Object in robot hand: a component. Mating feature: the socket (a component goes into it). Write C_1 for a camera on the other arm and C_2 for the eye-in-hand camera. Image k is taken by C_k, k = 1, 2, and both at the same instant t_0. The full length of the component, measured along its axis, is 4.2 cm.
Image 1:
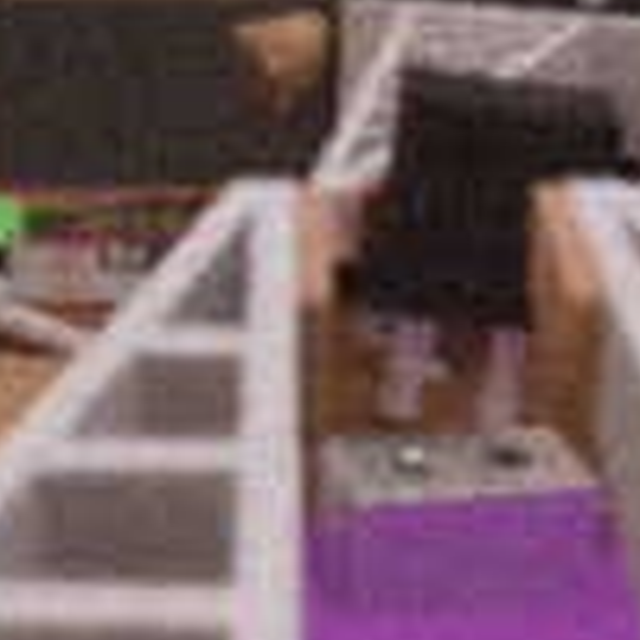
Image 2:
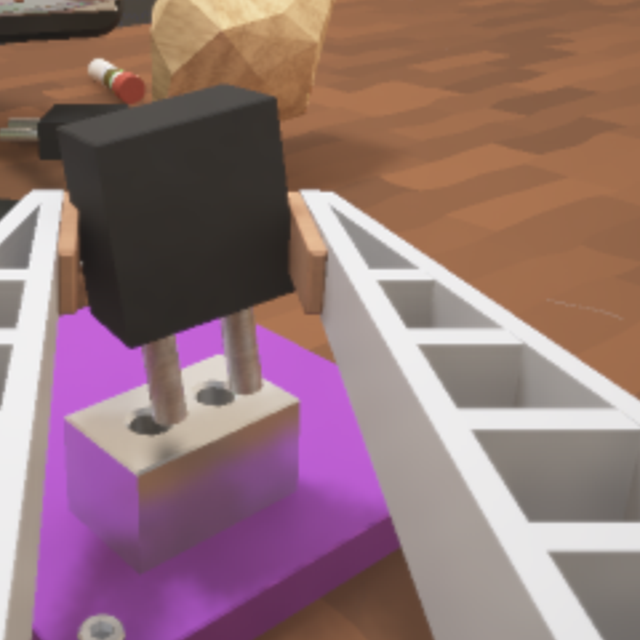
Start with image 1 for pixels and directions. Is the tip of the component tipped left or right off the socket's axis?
left
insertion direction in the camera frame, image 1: [-0.04, 0.97, 0.24]
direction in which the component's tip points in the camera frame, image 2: [0.16, 0.95, 0.28]
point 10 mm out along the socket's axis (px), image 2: (182, 344)
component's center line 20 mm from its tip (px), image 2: (188, 267)
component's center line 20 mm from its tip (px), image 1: (479, 265)
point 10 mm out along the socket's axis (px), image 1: (466, 382)
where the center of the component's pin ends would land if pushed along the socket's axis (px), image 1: (447, 441)
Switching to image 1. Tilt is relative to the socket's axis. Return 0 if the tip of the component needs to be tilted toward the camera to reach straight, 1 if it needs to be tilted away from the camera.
0
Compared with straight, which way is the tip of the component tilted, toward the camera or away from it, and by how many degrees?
Away from the camera, 4°
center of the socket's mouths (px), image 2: (183, 406)
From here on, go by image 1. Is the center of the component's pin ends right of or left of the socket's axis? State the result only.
left
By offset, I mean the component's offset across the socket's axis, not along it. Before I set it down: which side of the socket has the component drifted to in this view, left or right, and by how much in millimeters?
Left, 1.8 millimeters
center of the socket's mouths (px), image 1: (460, 460)
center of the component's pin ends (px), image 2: (208, 401)
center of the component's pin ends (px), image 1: (449, 415)
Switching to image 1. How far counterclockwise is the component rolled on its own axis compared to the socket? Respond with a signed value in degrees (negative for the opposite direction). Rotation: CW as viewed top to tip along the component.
-12
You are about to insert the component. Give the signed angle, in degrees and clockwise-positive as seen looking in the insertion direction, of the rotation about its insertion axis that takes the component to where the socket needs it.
-12°
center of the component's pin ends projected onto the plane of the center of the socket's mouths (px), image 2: (208, 423)
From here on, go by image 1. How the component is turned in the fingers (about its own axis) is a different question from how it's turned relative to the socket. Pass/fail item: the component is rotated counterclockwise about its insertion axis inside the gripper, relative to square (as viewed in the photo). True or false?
True
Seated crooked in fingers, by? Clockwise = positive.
-23°
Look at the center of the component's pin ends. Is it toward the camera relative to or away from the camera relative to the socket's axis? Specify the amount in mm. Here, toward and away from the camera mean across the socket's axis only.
5.3 mm away
